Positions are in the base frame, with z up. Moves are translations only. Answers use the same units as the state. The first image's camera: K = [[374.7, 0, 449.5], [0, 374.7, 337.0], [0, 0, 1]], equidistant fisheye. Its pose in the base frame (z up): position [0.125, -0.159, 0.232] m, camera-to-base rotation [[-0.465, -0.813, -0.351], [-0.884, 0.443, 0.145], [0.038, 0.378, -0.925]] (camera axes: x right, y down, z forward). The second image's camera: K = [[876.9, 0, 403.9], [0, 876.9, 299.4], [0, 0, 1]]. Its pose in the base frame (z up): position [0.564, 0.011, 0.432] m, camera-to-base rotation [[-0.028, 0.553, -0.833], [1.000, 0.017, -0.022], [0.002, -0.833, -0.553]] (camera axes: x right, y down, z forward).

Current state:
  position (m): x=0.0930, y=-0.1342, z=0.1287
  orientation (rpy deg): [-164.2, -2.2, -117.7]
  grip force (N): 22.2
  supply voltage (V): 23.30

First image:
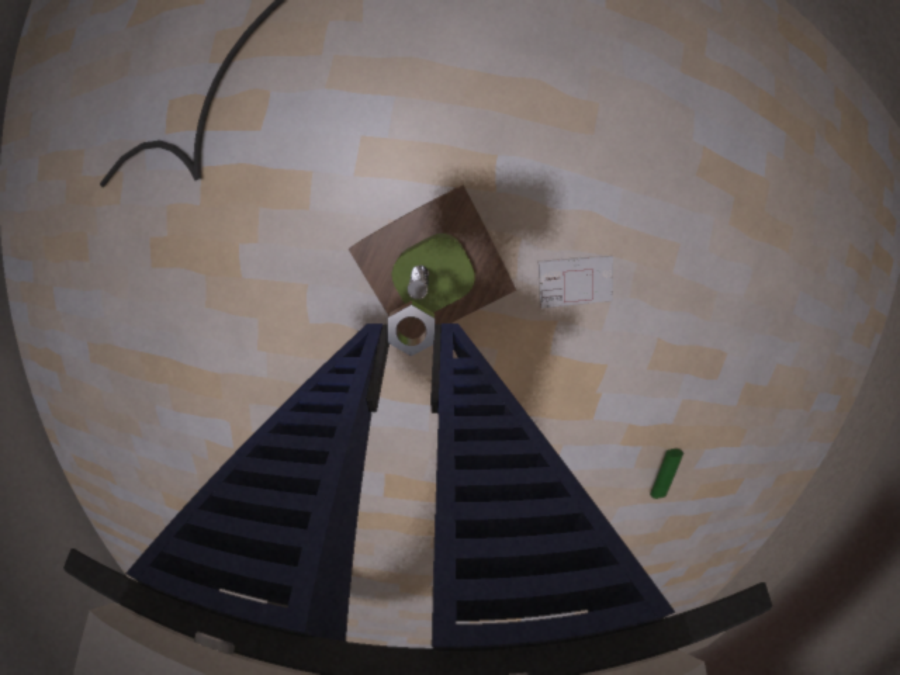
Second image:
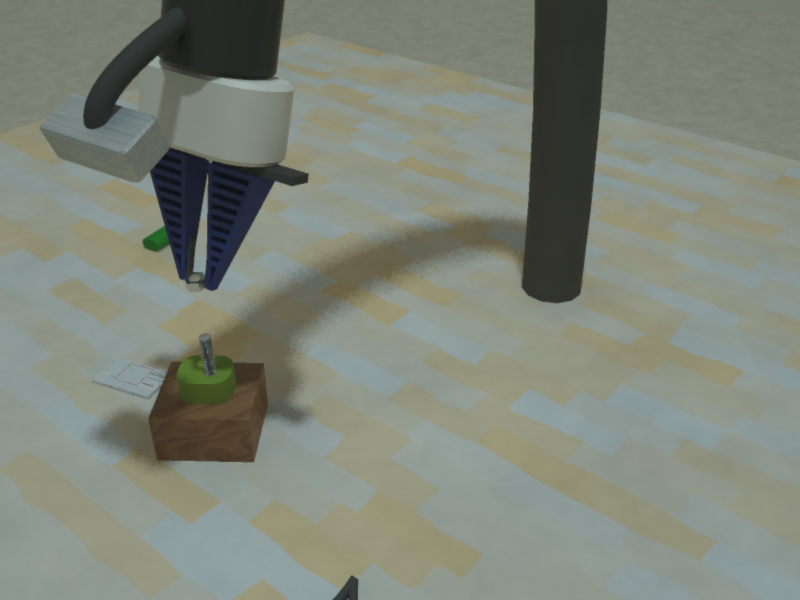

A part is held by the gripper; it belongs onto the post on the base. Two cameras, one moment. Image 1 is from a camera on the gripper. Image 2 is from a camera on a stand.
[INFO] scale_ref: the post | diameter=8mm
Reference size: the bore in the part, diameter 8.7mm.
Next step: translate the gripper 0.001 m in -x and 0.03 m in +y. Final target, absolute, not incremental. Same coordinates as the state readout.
x=0.0920, y=-0.1042, z=0.1287
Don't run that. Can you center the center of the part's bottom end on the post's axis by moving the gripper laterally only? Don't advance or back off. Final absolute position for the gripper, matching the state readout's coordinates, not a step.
x=0.0931, y=-0.1341, z=0.1287
